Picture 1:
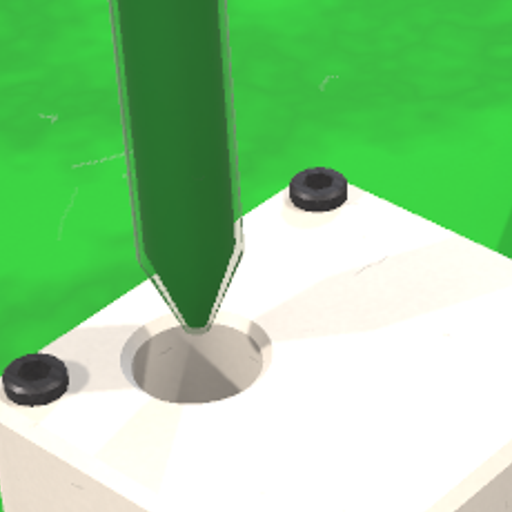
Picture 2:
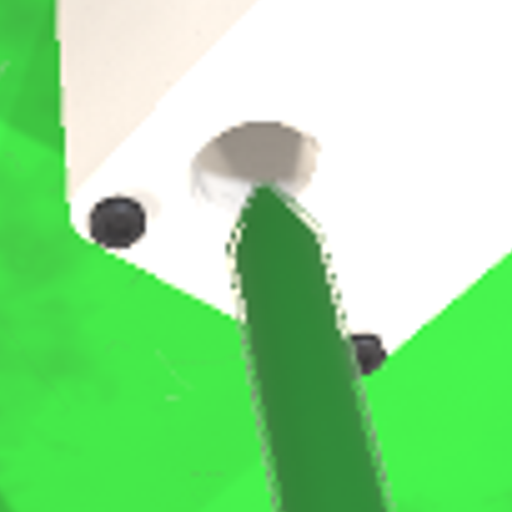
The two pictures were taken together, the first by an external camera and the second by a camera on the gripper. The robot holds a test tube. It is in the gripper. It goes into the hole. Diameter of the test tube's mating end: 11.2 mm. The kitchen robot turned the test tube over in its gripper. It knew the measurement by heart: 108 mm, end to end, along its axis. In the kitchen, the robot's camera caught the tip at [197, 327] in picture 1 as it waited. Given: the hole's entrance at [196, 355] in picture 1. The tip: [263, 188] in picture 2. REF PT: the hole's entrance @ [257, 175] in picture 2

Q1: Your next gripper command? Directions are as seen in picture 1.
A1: It's lined up and straight, so guide it straight in.
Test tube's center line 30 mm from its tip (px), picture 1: [175, 86]
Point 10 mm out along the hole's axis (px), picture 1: [189, 280]
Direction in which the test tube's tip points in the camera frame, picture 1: [0.02, 0.77, 0.63]
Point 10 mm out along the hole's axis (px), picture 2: [269, 232]
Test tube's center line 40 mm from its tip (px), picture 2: [321, 456]
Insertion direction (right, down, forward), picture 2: [-0.22, -0.73, 0.65]
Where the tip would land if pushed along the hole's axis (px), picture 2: [259, 170]
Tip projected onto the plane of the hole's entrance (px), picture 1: [199, 351]
